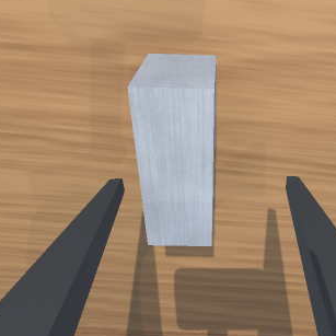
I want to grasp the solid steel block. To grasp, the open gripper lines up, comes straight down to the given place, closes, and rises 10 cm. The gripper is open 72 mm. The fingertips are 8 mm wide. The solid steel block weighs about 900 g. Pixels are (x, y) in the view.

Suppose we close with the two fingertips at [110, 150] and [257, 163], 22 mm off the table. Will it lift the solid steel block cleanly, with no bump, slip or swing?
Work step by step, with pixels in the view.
Way in: clear.
The fingers overlap it by 18 mm from their tips.
Width at the pads: 33 mm
Once gripped, the pads press on it head-on.
Weight: about 900 g
Center of mass: [181, 153], 1 mm horizontally from the middle of where it's gripped
The pads can hold that.
Answer: Yes
